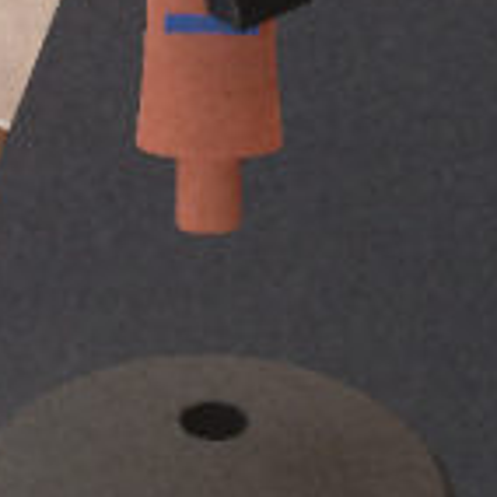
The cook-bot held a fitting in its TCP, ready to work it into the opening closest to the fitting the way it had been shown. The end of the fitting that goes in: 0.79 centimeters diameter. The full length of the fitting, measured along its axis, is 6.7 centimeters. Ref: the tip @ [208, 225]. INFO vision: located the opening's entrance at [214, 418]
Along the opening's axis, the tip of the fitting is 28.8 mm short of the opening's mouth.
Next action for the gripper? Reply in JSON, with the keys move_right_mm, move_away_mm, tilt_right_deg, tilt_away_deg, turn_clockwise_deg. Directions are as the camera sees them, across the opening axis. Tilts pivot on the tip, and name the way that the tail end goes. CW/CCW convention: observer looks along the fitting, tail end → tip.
{"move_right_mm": 1.5, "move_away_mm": 1.1, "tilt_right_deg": 1, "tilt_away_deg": -9, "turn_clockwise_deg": 0}
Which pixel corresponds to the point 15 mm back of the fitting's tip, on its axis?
[209, 106]
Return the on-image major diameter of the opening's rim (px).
68
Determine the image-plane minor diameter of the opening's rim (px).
39
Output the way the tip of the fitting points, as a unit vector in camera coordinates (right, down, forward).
[-0.01, 0.98, 0.19]
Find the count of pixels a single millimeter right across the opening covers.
7.5
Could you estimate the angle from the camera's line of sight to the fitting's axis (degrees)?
74
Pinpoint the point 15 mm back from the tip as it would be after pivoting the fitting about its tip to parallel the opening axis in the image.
[212, 111]
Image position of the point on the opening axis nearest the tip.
[220, 221]
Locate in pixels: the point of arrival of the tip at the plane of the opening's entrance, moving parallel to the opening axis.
[202, 423]
